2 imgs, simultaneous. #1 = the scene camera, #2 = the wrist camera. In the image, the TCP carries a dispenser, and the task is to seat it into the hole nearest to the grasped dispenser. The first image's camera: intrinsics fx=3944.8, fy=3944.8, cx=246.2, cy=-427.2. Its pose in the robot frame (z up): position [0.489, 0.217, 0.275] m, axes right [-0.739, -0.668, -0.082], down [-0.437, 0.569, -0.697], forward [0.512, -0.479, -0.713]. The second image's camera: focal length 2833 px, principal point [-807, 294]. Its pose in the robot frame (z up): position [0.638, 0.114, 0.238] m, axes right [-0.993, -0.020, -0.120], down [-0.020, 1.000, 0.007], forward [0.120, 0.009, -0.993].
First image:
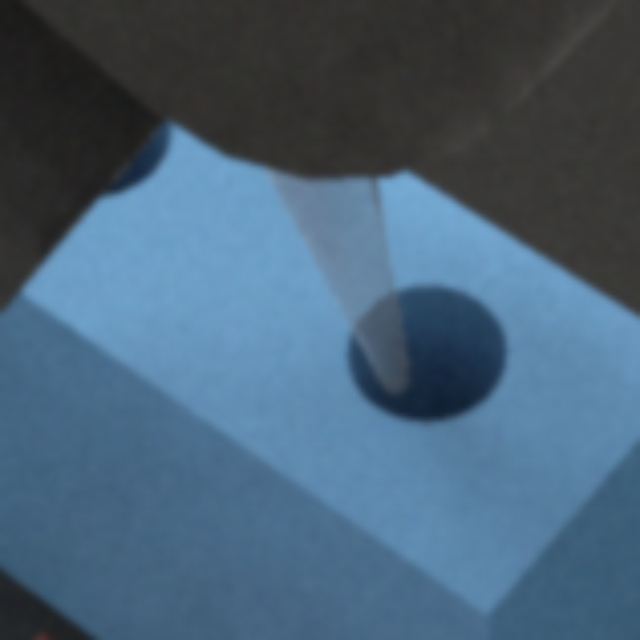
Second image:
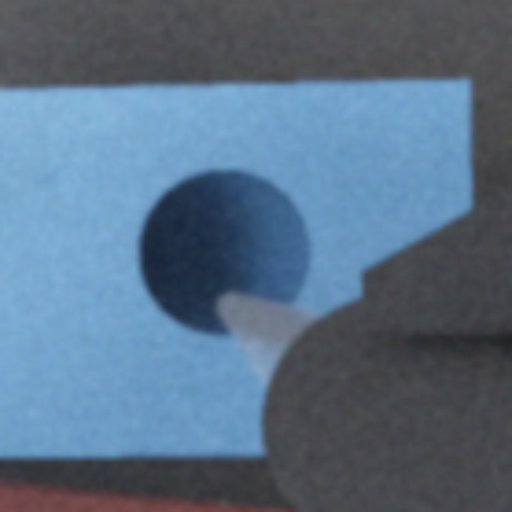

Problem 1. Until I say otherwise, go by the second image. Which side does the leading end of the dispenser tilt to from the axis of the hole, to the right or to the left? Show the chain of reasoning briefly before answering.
Leading end at [231, 306]
50 mm back along its center line: [437, 449]
If it were straight, that would be at [491, 318]
The difference has a component of 50.9 px to the left
At about 22.3 px/mm, that's 50.9 / 22.3 = 2.3 mm
Its back end leans asin(2.3 / 50) = 3° that way, so its leading end points to the right
So: Right

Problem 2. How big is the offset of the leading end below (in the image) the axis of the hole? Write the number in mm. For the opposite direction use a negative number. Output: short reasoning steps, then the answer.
Leading end at [231, 306], hole at [223, 252]
Gap along the axis ≈ 1.1 mm
Pushed straight in, it lands at [227, 306]
Its miss has a component of 54.0 px toward the bottom of the picture
Scale that way ≈ 15.45 px/mm
Offset = 54.0 / 15.45 = 3.5 mm
So: 3.5

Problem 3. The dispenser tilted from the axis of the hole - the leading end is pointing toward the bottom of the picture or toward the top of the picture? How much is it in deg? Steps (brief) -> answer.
Leading end at [231, 306]
50 mm back along its center line: [437, 449]
If it were straight, that would be at [491, 318]
The difference has a component of 130.9 px toward the bottom of the picture
At about 21.3 px/mm, that's 130.9 / 21.3 = 6.1 mm
Its back end leans asin(6.1 / 50) = 7° that way, so its leading end points toward the top of the picture
So: Up, 7°
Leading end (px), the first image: [396, 380]
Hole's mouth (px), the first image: [427, 352]
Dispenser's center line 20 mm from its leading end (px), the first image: [343, 226]
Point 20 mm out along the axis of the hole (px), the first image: [411, 179]
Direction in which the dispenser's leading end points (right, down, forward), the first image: [0.20, 0.64, 0.74]
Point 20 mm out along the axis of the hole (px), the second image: [307, 250]
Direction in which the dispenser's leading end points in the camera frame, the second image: [0.16, -0.13, 0.98]
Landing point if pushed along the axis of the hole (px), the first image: [397, 389]

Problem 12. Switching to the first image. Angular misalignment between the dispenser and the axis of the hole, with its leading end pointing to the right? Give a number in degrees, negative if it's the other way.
7

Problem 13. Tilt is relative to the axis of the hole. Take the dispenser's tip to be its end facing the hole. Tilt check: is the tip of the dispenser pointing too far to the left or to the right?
right
